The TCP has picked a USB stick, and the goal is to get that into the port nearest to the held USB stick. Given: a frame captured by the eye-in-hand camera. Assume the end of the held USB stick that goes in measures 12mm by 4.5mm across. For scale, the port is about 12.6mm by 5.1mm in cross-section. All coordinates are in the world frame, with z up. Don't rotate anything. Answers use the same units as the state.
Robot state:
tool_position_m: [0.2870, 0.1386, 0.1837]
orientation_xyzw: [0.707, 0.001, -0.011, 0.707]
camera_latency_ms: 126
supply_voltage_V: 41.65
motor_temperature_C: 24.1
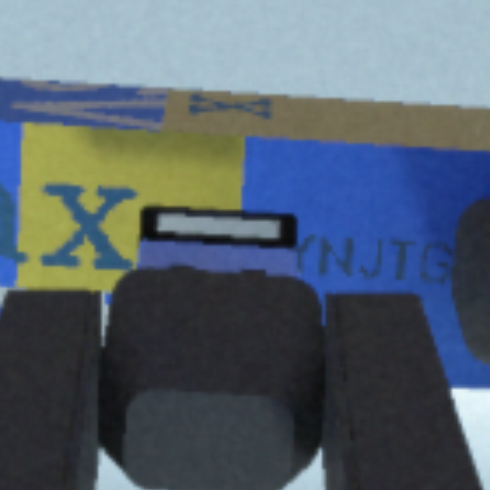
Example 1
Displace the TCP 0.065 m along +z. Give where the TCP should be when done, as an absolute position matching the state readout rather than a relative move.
[0.2870, 0.1386, 0.2487]
